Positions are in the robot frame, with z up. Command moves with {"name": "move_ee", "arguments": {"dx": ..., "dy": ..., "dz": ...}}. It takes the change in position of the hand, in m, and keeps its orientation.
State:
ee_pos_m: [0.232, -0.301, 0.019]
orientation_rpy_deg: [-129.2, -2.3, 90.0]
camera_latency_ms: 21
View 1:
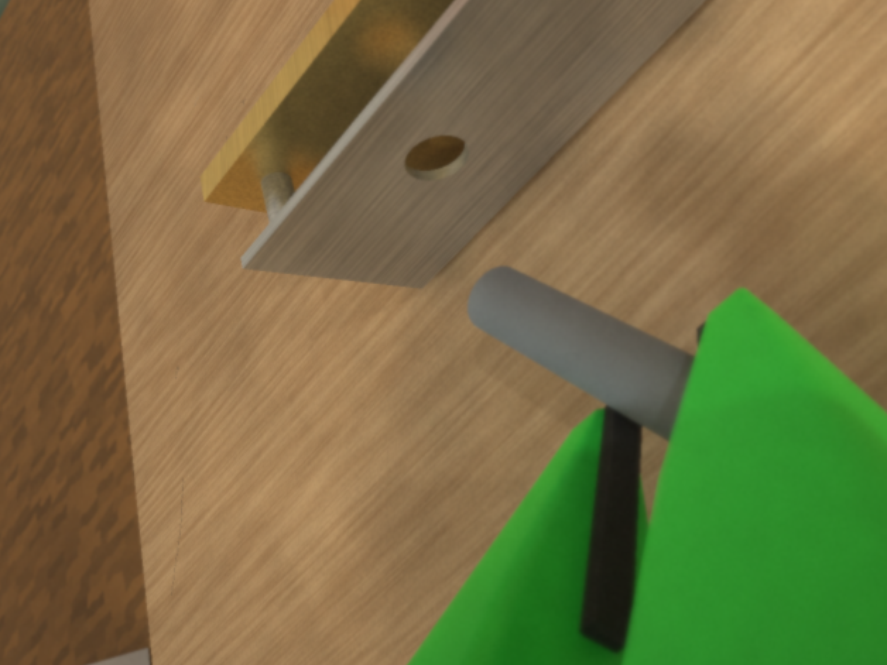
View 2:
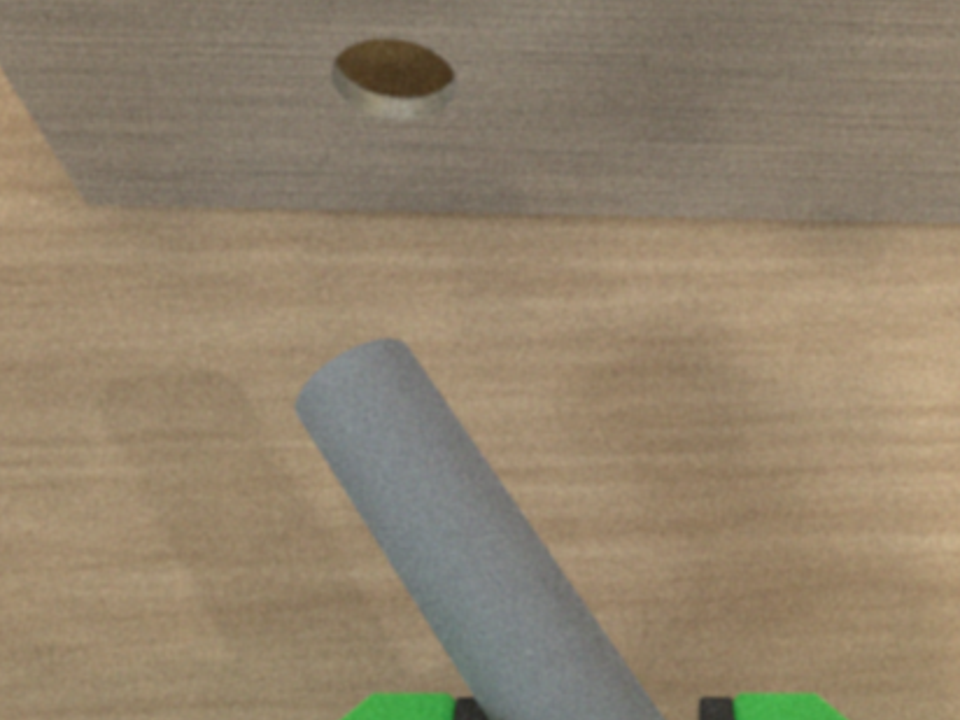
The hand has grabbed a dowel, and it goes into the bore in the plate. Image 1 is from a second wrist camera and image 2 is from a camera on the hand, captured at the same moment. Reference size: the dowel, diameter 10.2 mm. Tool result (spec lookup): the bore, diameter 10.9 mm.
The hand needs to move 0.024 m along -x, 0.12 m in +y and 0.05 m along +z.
{"name": "move_ee", "arguments": {"dx": -0.024, "dy": 0.120, "dz": 0.050}}
